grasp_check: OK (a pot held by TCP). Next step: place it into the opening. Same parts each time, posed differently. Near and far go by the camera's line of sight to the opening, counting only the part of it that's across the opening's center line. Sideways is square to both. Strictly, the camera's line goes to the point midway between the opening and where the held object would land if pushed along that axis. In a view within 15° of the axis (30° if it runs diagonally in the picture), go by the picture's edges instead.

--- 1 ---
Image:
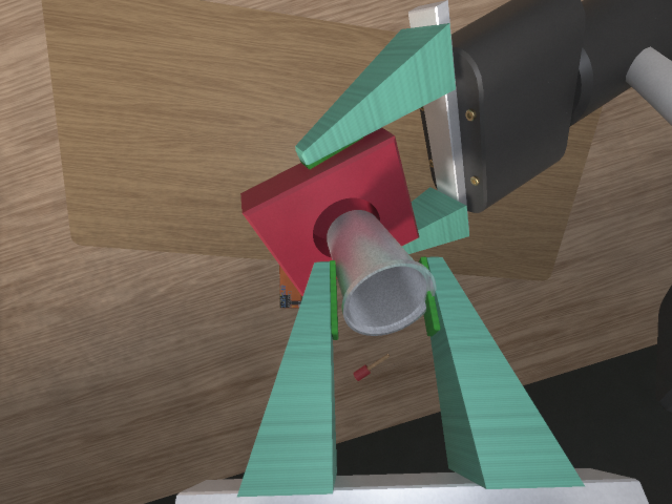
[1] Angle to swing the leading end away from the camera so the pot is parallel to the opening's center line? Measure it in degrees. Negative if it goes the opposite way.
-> -2
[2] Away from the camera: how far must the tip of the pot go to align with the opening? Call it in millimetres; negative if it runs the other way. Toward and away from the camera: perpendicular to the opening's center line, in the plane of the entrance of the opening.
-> -2.3
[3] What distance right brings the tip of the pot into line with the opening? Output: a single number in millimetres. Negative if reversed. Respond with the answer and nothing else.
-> -1.5
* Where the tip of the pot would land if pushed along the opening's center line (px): (352, 232)

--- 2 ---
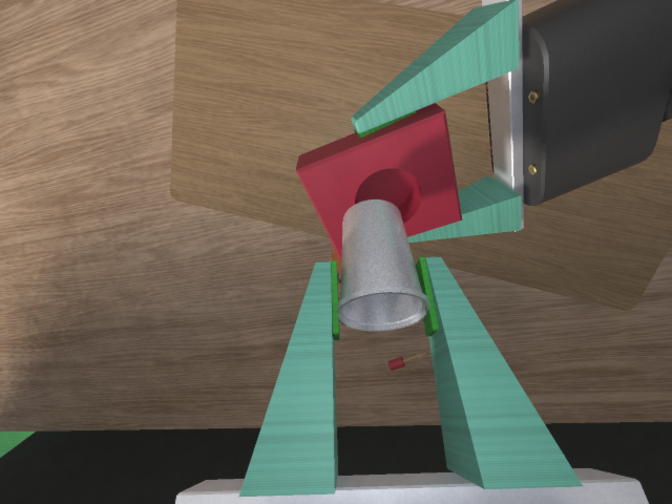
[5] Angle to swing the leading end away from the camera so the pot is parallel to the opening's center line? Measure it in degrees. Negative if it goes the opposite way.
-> 16
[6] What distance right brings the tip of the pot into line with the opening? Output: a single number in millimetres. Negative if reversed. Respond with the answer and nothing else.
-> 9.5
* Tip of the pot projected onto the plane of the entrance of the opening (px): (367, 201)

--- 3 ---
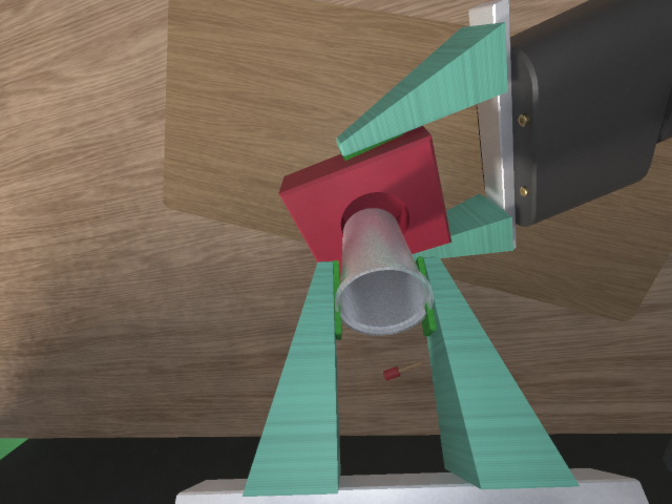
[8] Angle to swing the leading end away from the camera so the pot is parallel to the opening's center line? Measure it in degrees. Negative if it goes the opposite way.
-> 0
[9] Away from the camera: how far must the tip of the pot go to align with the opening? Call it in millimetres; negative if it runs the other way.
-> -0.1
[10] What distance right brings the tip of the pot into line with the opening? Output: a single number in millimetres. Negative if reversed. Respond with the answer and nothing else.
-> 2.6
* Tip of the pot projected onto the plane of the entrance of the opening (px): (369, 224)

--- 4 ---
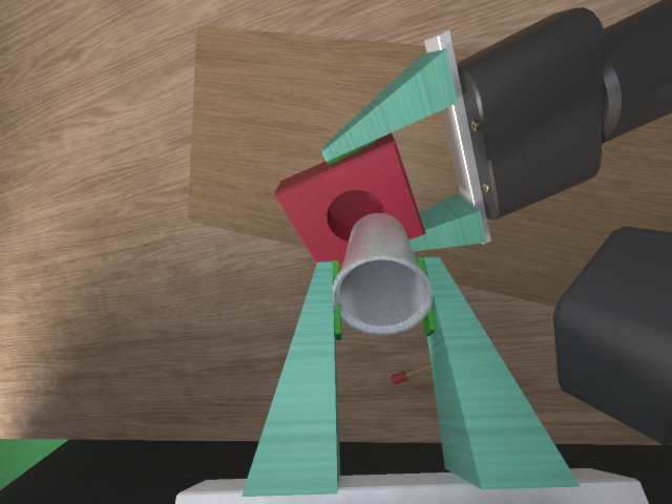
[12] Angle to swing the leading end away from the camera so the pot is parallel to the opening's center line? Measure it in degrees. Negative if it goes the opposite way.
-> -4
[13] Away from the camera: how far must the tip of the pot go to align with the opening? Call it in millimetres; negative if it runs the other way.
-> 3.4
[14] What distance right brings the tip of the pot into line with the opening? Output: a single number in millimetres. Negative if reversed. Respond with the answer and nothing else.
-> -9.9
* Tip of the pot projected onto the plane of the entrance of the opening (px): (373, 210)

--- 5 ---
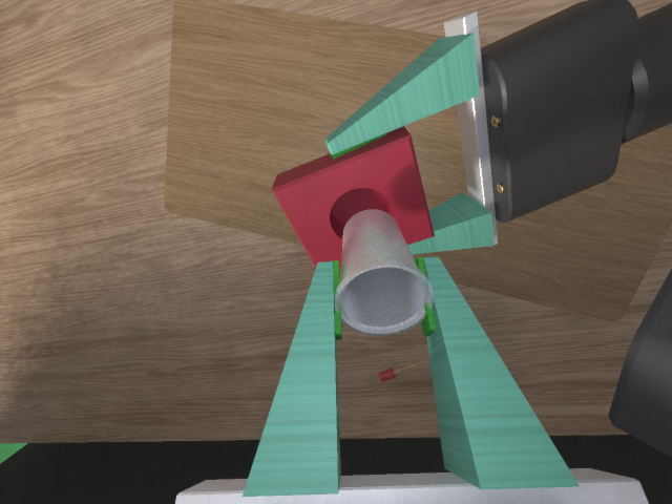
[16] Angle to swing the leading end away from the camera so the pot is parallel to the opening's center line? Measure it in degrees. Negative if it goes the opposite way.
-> 0
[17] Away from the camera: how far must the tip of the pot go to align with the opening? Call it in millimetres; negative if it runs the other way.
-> 0.4
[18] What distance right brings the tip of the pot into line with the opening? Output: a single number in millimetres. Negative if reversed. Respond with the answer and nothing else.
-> -2.8
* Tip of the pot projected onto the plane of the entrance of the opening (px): (367, 216)

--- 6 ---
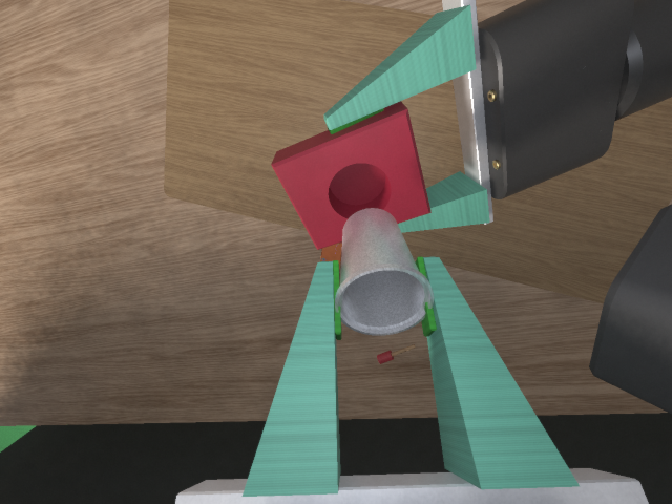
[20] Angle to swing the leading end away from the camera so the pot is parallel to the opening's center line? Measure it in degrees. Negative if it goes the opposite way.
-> 0
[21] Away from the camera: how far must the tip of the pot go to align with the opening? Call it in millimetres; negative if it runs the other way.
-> -6.5
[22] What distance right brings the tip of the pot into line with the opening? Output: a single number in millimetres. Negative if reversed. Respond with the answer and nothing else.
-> -1.7
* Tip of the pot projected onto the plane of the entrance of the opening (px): (364, 204)

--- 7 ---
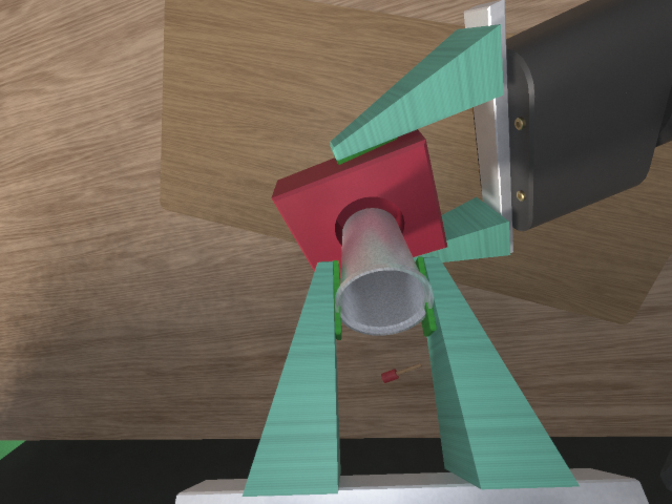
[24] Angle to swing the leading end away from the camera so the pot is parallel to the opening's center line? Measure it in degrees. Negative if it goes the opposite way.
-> 0
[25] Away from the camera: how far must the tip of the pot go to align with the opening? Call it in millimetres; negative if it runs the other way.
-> 0.0
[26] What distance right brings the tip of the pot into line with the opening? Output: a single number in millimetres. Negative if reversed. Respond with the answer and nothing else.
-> 0.0
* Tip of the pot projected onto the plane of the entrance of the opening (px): (369, 228)
